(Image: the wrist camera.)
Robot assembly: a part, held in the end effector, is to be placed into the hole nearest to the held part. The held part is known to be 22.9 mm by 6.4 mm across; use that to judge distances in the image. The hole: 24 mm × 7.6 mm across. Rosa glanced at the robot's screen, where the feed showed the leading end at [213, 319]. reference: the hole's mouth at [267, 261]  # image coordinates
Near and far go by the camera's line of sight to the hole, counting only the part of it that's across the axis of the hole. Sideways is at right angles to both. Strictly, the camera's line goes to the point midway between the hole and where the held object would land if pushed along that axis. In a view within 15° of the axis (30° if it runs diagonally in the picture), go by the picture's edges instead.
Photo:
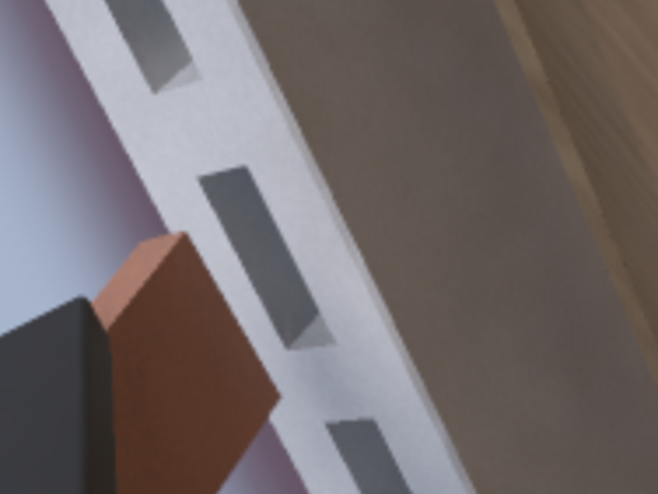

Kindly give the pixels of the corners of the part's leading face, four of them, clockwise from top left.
[141, 240], [186, 229], [282, 396], [237, 403]
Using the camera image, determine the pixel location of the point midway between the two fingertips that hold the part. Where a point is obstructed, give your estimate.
[75, 486]
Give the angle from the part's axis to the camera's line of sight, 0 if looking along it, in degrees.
47°
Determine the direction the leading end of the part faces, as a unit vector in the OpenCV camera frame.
[0.50, -0.66, 0.56]
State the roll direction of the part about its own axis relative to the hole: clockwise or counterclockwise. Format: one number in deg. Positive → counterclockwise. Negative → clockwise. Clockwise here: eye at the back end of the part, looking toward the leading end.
-1
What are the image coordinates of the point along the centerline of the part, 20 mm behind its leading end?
[128, 434]
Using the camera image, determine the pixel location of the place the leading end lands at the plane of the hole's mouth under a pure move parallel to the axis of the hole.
[267, 261]
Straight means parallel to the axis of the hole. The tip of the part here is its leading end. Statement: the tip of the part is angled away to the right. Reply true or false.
false
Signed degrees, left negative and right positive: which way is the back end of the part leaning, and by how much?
+5°
